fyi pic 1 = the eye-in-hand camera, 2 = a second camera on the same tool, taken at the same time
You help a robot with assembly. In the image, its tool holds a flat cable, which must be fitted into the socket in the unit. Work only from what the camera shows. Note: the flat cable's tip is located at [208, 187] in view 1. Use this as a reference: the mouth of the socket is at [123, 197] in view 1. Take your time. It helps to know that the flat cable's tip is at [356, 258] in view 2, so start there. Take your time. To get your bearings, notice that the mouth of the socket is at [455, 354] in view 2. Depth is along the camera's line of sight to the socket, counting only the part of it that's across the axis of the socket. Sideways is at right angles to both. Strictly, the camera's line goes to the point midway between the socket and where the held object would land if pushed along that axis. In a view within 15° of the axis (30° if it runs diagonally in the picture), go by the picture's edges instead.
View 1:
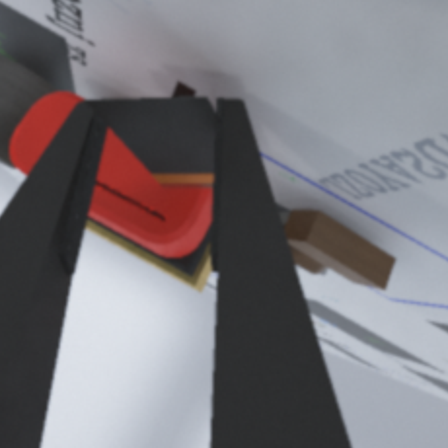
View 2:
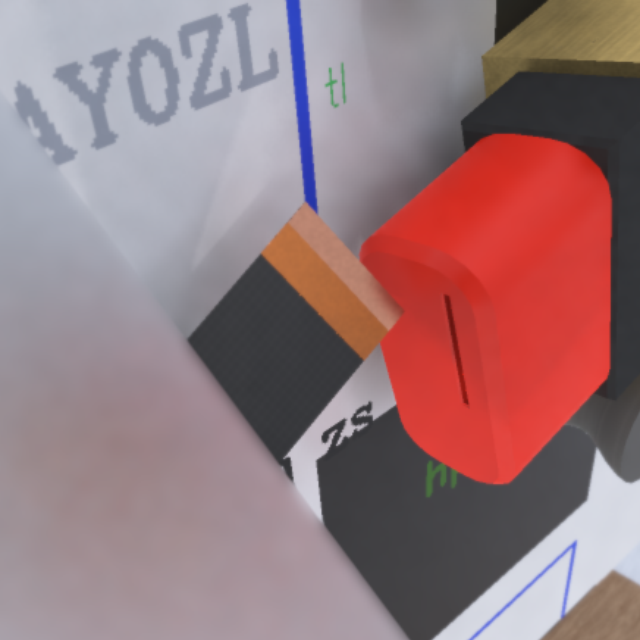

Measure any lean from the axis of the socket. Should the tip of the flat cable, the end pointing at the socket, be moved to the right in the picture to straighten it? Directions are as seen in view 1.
No
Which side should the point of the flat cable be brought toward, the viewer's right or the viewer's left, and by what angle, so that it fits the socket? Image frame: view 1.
The viewer's left, 11°
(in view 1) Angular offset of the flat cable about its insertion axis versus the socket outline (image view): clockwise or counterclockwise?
counterclockwise
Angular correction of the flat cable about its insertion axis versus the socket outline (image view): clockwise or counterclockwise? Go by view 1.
clockwise
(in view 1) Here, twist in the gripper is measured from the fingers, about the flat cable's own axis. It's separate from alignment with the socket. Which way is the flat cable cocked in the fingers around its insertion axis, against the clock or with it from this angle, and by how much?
With the clock, 4°
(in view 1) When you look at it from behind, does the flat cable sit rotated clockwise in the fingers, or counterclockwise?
clockwise
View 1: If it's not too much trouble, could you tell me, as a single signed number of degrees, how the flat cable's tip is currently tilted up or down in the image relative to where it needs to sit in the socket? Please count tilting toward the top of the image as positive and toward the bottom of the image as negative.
-6°
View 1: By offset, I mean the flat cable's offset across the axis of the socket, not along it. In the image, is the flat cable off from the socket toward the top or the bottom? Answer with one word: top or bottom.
top
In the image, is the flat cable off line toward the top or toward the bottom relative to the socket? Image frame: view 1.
Toward the top
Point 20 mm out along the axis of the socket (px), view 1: [107, 178]
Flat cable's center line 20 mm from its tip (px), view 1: [187, 157]
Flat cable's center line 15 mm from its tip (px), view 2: [292, 334]
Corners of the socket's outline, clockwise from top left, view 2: [441, 294], [448, 297], [467, 406], [462, 403]
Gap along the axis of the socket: 4 mm
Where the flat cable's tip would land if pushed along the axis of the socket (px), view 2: [376, 240]
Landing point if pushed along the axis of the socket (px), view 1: [209, 190]
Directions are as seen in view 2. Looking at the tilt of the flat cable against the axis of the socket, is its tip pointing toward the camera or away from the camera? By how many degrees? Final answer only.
10 degrees toward
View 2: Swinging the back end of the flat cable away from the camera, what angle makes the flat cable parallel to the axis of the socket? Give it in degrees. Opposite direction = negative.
-10
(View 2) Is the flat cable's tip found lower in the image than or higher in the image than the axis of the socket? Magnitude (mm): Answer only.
20 mm higher
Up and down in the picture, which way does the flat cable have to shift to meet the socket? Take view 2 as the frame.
Down
